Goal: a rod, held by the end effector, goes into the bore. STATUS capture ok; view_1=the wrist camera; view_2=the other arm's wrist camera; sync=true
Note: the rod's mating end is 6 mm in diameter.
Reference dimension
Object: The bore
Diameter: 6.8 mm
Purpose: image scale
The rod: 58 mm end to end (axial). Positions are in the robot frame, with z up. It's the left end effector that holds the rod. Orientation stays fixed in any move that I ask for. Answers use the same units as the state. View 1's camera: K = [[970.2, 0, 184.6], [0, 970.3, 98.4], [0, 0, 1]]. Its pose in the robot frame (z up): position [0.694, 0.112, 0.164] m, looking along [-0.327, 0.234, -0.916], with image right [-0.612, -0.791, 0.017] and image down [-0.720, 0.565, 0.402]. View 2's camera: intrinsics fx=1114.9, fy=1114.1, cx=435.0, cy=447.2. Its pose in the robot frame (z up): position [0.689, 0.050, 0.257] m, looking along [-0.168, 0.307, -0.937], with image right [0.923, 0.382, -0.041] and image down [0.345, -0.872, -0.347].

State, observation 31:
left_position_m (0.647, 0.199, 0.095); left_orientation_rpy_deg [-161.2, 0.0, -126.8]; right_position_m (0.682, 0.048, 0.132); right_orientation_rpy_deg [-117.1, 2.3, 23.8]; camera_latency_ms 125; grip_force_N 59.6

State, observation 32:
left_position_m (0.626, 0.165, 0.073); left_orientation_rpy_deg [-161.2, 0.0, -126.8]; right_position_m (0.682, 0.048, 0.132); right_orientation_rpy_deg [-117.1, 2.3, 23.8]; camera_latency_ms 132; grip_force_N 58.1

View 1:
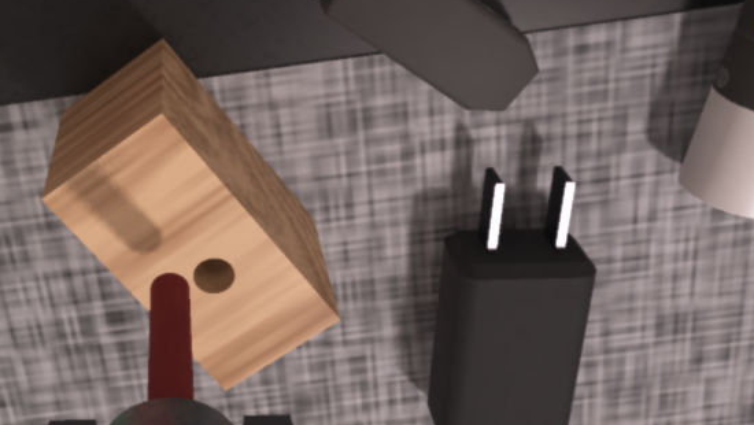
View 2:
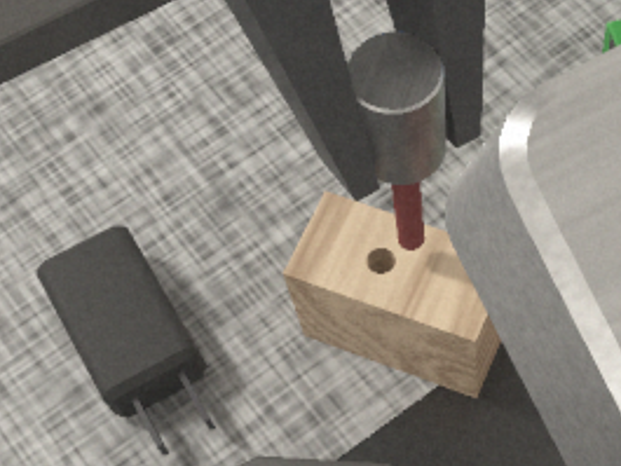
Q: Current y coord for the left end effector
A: 0.165 m
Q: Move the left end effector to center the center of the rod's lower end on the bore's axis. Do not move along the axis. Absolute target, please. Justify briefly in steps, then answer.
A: Now at (0.626, 0.165, 0.073)
Move by (-0.006, -0.004, 0.000)
x: 0.626 - 0.006 = 0.620
y: 0.165 - 0.004 = 0.161
z: 0.073 + 0.000 = 0.073
Answer: (0.620, 0.161, 0.073)
